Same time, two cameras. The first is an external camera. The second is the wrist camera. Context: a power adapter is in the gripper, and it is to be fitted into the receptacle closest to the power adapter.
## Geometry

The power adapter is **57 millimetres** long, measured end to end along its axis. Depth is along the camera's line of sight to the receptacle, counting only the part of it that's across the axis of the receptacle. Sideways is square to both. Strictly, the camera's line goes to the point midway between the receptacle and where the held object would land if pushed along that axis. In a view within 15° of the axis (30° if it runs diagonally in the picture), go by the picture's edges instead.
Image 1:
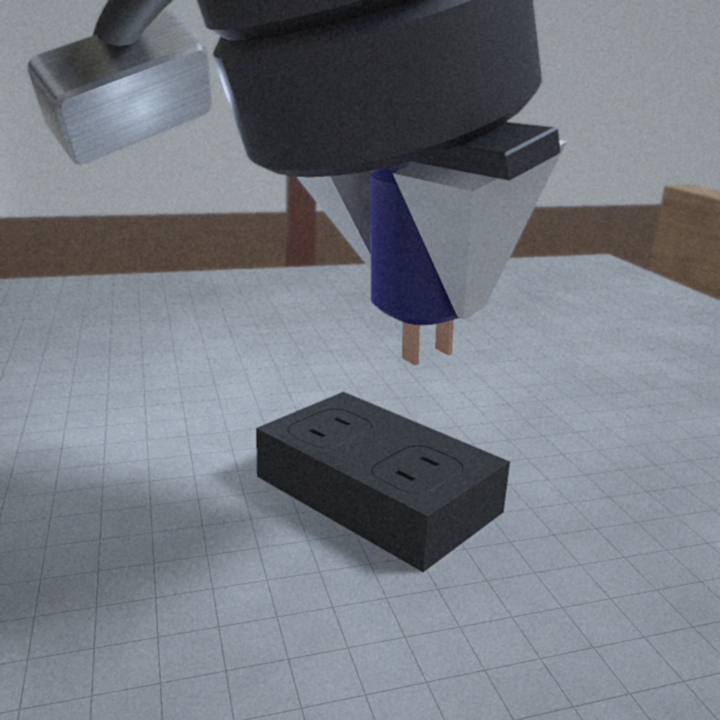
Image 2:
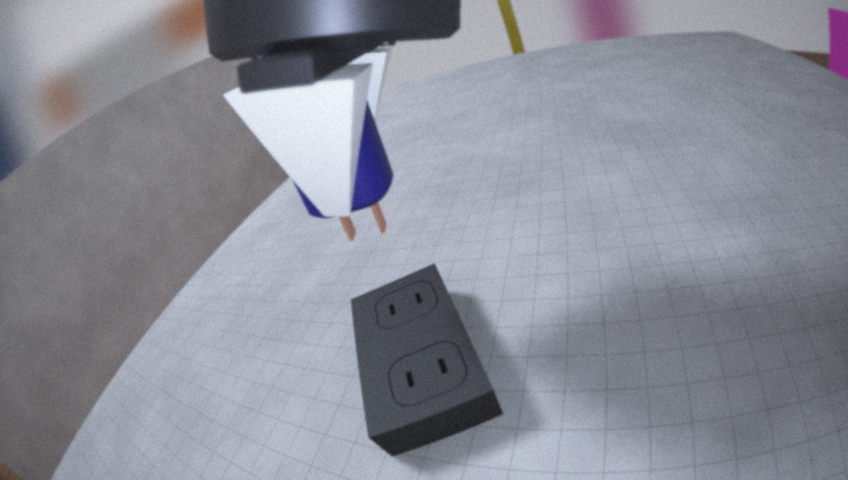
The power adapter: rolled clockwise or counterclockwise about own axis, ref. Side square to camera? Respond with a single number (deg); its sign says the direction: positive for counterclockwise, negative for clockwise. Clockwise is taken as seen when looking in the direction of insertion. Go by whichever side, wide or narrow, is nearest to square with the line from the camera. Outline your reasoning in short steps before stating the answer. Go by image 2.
Across its tip, its midline runs from (351, 237) to (386, 228)
Square to the camera, that would run from (351, 240) to (385, 225)
So it's rolled about 20° clockwise
Answer: -20
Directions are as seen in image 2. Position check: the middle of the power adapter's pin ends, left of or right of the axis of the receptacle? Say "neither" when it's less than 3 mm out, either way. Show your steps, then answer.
Tip at (368, 232), receptacle at (405, 303)
Gap along the axis ≈ 38.9 mm
Pushed straight in, it lands at (405, 302)
Its miss has a component of 1.0 px right
Scale that way ≈ 2.27 px/mm
Offset = 1.0 / 2.27 = 0.4 mm
Answer: neither
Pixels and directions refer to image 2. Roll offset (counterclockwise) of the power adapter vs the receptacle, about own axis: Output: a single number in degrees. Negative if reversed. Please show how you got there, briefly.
Across its tip, its midline runs from (351, 237) to (386, 228)
Matched to the receptacle, that would run from (351, 239) to (386, 226)
So it's rolled about 14° clockwise
Answer: -14
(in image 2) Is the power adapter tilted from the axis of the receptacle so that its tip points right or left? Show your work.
Tip at (368, 232)
10 mm back along its center line: (359, 210)
If it were straight, that would be at (357, 211)
The difference has a component of 1.6 px right
At about 2.73 px/mm, that's 1.6 / 2.73 = 0.6 mm
Its tail end leans asin(0.6 / 10) = 3° that way, so its tip points left
Answer: Left
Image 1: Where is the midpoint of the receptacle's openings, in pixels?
(417, 468)
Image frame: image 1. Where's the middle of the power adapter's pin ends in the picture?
(427, 357)
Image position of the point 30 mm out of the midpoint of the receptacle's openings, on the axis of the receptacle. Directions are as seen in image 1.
(423, 383)
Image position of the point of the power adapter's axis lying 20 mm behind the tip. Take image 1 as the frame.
(429, 294)
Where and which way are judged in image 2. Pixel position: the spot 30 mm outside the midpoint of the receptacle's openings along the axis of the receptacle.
(377, 252)
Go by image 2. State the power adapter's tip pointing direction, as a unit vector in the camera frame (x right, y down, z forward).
[0.28, 0.79, 0.54]
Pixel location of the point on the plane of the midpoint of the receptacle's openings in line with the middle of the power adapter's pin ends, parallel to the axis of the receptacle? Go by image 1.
(418, 469)
